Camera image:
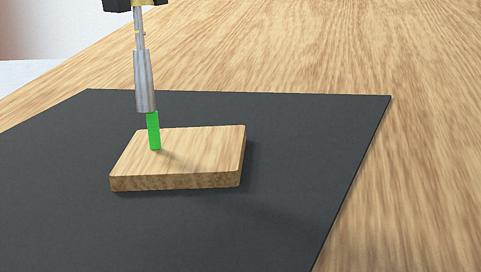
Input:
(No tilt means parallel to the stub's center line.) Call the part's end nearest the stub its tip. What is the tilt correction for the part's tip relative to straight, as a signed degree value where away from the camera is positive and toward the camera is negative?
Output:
+5°
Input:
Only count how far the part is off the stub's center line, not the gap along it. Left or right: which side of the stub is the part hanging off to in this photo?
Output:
left
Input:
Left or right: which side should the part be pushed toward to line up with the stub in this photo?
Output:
right
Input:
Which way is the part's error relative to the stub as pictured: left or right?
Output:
Left
